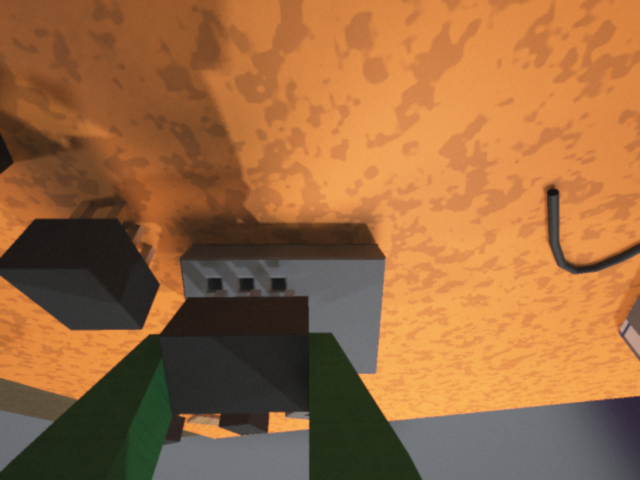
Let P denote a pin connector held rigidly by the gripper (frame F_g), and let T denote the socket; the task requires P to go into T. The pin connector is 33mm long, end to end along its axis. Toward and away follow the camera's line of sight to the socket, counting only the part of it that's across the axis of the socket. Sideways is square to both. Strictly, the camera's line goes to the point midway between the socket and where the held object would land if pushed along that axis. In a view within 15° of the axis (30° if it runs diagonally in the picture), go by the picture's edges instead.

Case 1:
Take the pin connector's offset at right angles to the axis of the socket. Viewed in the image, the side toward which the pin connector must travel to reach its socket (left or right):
Left
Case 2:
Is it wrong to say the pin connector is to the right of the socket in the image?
No
